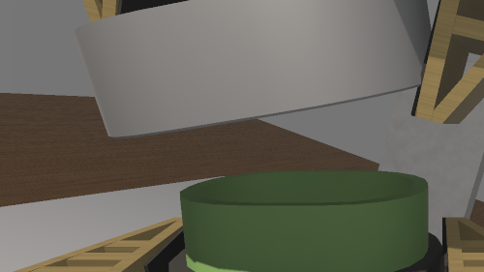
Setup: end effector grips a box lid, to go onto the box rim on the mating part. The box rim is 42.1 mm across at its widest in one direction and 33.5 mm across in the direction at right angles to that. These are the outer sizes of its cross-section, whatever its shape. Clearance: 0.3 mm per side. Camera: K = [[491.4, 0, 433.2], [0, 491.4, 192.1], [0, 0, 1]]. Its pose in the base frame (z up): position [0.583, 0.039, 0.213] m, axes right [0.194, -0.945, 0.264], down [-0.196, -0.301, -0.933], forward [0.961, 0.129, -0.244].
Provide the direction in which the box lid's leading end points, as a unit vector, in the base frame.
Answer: [0.10, -0.40, -0.91]
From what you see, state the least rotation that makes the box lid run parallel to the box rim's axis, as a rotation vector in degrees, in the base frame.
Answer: [8, 6, -2]
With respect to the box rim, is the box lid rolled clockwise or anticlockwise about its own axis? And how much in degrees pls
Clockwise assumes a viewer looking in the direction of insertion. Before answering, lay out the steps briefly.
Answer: Across its leading end, its midline runs from [144, 127] to [438, 79]
Matched to the box rim, that would run from [136, 129] to [438, 79]
So it's rolled about 5° clockwise
So: clockwise, 5°
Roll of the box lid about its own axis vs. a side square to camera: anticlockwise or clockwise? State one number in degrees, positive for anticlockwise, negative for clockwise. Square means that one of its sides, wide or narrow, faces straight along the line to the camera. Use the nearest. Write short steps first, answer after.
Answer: Across its leading end, its midline runs from [144, 127] to [438, 79]
Square to the camera, that would run from [115, 136] to [431, 77]
So it's rolled about 22° clockwise
So: -22
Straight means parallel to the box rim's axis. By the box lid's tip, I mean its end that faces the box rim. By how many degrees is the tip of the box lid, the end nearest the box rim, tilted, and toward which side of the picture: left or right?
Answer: 10° to the right
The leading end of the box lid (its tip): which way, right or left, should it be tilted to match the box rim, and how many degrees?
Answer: Left, 10°
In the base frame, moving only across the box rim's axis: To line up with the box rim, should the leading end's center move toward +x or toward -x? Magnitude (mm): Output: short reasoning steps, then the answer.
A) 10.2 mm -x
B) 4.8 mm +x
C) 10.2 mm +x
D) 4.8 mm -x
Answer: Move to the right ≈ 3.3 mm, along [0.45, -0.86, 0.24]
Move away from the viewer ≈ 9.8 mm, along [0.89, 0.43, -0.12]
x: 3.3 × 0.45 + 9.8 × 0.89 = 10.2 mm
So: C
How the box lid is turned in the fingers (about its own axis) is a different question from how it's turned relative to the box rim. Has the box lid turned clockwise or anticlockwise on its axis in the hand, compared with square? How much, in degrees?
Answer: anticlockwise, 9°
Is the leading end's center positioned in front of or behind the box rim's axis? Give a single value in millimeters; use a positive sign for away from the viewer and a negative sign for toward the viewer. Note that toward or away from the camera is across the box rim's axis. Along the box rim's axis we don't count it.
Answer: -9.8
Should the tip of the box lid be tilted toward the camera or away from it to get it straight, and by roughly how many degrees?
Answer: Toward the camera, 2°
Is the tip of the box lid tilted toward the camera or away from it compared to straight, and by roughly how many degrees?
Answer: Away from the camera, 2°
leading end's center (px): [285, 104]
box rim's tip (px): [310, 184]
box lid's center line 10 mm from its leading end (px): [269, 37]
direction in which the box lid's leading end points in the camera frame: [0.16, 0.95, 0.27]
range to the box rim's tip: 9.1 cm
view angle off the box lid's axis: 87°
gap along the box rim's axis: 14.3 mm
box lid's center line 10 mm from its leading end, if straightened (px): [281, 36]
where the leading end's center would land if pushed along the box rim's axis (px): [290, 196]
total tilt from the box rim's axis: 10°
